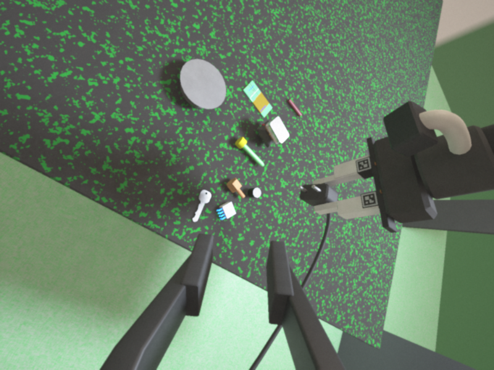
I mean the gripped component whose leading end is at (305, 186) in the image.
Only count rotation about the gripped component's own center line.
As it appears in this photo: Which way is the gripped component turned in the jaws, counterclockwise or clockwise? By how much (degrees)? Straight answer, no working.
Clockwise, 12°

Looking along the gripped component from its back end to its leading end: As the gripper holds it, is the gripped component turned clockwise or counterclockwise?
Counterclockwise

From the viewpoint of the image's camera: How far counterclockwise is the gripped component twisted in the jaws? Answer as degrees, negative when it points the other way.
-12
